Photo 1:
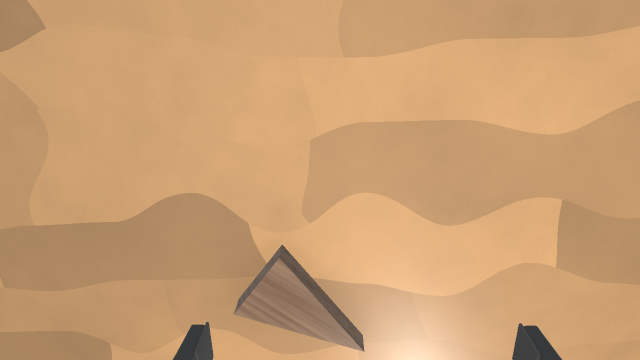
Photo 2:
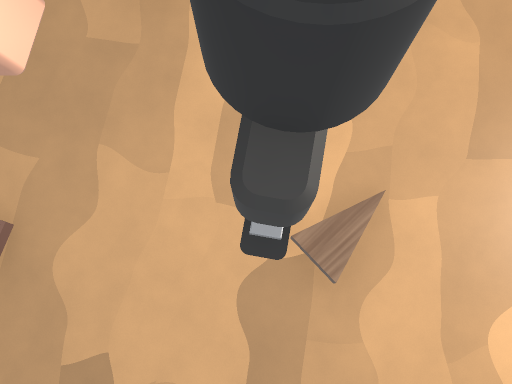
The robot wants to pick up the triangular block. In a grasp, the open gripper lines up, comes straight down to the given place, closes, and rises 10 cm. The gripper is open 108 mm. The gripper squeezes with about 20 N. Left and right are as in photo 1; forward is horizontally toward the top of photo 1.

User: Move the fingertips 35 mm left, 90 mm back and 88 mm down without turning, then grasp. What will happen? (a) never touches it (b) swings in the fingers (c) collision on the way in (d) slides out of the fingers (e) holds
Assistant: e
